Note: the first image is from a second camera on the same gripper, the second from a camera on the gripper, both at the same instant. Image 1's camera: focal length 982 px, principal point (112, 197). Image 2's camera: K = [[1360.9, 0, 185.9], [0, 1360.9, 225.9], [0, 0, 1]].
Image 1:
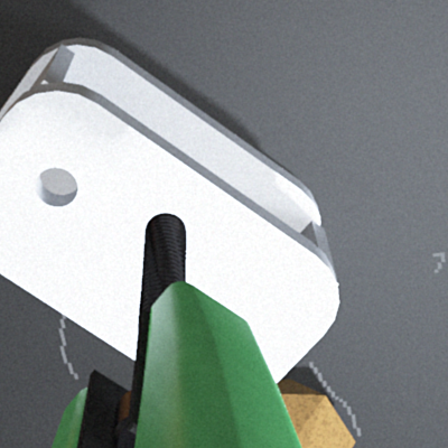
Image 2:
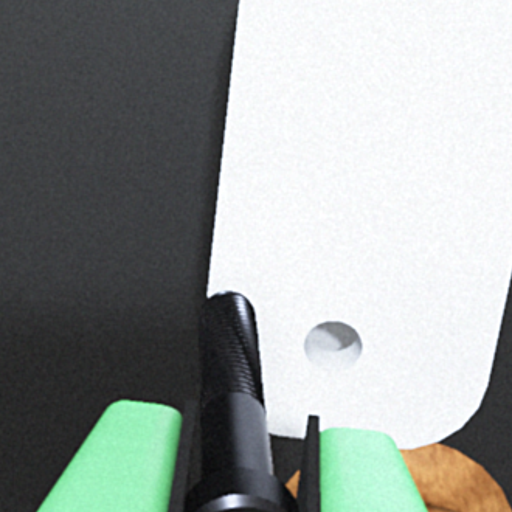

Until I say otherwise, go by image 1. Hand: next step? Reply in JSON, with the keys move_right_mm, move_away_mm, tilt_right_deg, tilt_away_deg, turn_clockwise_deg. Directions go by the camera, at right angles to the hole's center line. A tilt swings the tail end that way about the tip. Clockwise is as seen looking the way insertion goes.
{"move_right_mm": -17.3, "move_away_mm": 6.4, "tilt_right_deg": -2, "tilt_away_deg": -5, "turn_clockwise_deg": 0}
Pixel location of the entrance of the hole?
(56, 187)
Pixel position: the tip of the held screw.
(165, 229)
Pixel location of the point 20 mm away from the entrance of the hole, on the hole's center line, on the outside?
(37, 243)
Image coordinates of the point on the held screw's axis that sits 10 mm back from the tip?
(164, 269)
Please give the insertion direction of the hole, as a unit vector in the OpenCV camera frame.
[0.08, -0.41, 0.91]
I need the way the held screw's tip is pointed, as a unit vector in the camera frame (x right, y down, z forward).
[0.07, -0.50, 0.86]
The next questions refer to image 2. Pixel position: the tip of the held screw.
(227, 315)
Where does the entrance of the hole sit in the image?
(333, 346)
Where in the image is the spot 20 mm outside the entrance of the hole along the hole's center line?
(335, 438)
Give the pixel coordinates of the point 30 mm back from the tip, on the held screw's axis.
(236, 466)
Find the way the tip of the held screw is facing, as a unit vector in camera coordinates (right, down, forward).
[0.00, -0.35, 0.94]
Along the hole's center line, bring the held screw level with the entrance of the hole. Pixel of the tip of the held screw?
(237, 234)
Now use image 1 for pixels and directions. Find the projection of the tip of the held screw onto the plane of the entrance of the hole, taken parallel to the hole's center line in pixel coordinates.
(170, 173)
